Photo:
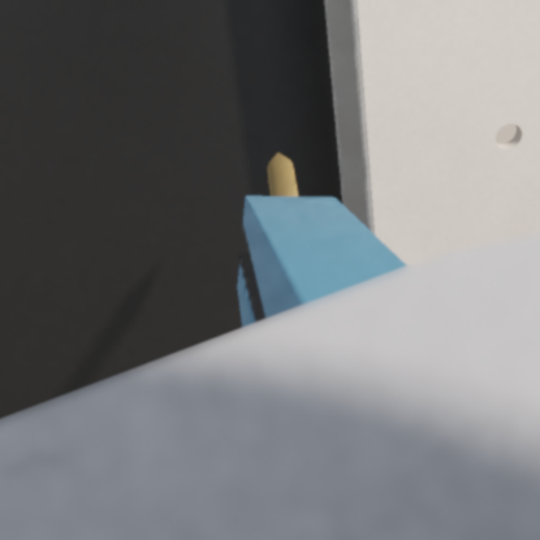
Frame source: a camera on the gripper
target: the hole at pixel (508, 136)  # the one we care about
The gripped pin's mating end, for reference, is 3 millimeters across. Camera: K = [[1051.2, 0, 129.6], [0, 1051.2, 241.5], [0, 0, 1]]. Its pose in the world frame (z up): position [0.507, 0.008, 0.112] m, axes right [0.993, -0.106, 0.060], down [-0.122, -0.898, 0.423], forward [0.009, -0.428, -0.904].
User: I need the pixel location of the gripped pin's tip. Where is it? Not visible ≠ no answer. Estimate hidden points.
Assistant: (278, 154)
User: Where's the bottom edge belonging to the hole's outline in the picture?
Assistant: (506, 149)
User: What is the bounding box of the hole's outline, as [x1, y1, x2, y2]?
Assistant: [495, 123, 522, 149]
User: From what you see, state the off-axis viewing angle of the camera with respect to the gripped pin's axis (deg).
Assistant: 22°
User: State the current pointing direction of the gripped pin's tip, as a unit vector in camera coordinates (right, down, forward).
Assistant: [0.07, -0.44, 0.89]
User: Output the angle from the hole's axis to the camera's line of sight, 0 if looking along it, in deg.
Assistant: 30°
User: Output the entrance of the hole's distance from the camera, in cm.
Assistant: 13.9 cm
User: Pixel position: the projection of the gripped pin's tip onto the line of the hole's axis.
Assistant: (518, 144)
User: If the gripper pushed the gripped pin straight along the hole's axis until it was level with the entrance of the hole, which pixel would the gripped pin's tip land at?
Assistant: (273, 146)
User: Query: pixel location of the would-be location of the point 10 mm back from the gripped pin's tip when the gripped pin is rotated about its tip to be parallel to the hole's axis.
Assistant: (295, 185)
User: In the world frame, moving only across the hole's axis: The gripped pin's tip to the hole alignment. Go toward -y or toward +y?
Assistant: -y
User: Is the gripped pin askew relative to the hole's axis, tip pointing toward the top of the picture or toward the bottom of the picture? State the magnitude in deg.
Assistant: up, 1°
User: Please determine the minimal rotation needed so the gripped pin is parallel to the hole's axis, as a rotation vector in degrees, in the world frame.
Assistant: [0, 8, 0]
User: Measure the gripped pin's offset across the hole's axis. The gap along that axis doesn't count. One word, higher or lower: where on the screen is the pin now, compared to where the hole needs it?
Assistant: lower
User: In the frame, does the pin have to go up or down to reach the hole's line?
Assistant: It has to go up in the frame.
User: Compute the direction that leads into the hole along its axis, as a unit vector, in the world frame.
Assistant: [0.00, 0.00, -1.00]
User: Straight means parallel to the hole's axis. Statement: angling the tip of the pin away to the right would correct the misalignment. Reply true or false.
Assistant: false
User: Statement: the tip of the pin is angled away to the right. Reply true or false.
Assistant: true
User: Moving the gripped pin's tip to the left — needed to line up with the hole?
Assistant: no
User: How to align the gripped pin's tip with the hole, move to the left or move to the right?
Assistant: right
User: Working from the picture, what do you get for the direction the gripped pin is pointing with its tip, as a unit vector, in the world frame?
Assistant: [0.13, 0.01, -0.99]
